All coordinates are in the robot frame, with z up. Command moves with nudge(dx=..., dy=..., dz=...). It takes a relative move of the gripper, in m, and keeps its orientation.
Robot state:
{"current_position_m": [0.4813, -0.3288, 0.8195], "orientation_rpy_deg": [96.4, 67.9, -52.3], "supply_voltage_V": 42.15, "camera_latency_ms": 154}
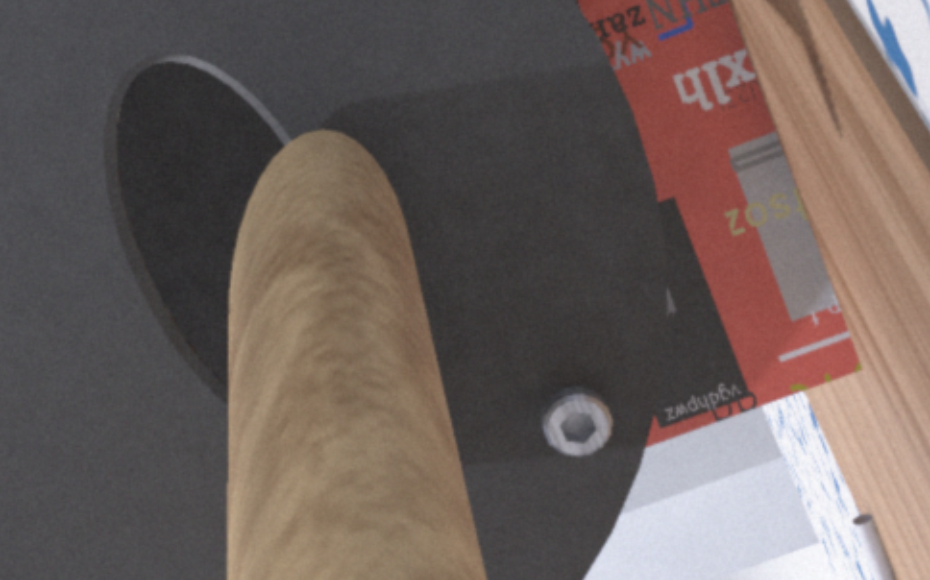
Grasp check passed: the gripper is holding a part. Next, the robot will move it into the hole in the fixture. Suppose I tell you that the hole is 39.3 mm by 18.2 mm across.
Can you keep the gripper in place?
nudge(dx=0.0000, dy=0.0000, dz=0.0000)

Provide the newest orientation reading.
[96.4, 67.9, -52.3]
